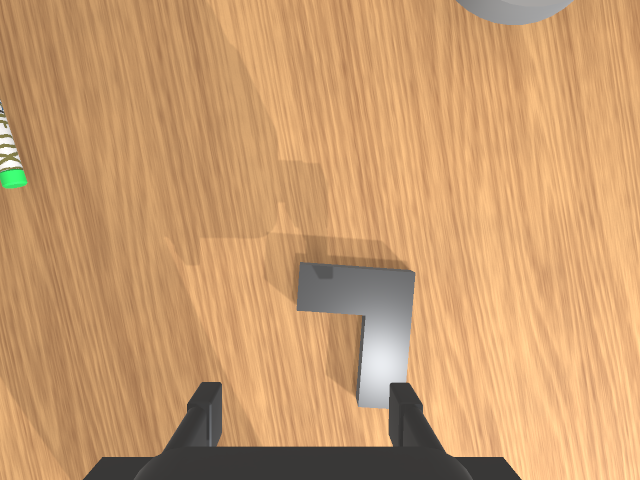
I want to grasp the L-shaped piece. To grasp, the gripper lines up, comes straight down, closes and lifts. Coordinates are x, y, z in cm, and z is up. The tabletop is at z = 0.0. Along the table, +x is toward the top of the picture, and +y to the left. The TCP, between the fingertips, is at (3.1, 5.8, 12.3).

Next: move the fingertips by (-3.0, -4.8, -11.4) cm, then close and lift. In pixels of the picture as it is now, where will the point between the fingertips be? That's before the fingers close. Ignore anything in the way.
(382, 376)

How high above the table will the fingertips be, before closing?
0.8 cm

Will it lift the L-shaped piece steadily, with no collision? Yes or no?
Yes

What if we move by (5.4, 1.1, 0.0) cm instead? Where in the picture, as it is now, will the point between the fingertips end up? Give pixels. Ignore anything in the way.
(276, 265)

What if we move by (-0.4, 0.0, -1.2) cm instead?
(306, 406)

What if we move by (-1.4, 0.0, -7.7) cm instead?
(306, 371)

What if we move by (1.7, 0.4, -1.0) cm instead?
(295, 355)

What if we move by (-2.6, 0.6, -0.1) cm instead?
(289, 476)

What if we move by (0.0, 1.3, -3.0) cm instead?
(277, 379)

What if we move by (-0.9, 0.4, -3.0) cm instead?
(297, 398)
